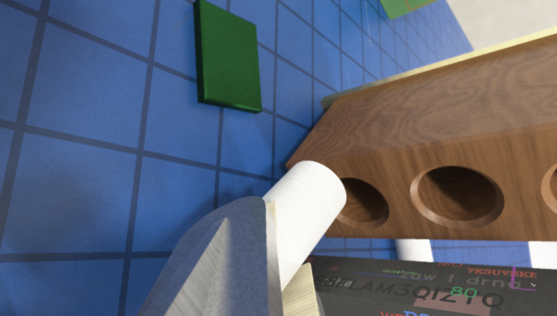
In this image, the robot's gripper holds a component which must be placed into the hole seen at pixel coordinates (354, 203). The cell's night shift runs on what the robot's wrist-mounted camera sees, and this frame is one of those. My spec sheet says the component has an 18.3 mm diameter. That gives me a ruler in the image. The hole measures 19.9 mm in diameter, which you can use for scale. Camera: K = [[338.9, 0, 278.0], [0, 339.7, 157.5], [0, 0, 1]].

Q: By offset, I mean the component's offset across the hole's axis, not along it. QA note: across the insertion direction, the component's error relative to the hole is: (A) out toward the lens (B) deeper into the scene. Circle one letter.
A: A
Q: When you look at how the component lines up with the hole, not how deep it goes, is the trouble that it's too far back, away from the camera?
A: No
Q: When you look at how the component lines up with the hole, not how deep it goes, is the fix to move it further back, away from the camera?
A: Yes
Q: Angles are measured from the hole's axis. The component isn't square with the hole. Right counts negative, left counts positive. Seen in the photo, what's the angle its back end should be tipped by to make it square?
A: -7°
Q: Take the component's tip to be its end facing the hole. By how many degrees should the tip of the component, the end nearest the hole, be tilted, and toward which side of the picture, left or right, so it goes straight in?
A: 7° to the left
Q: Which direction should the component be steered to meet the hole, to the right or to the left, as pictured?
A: It should be steered to the right.
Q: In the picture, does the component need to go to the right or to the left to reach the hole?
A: It needs to go to the right.
